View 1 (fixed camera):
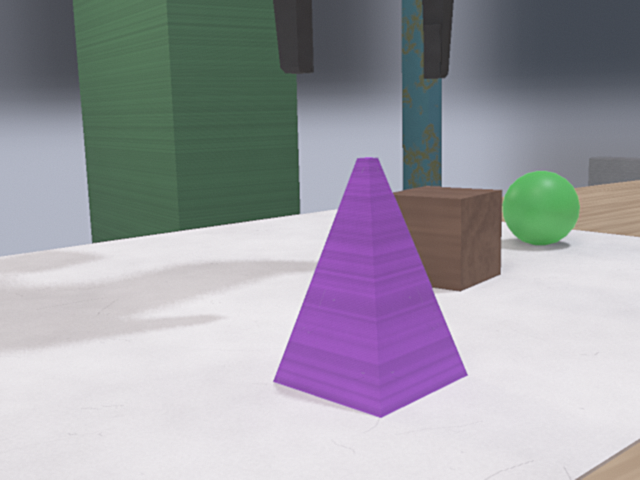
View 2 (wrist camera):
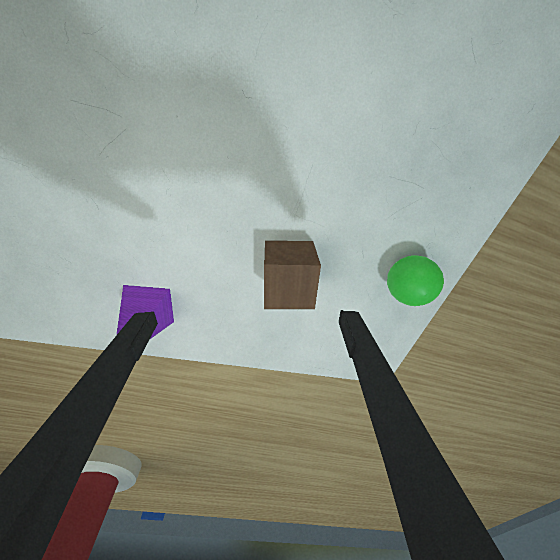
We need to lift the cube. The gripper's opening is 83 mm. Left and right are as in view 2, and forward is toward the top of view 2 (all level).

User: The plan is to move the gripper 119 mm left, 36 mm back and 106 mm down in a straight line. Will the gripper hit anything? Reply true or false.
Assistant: true
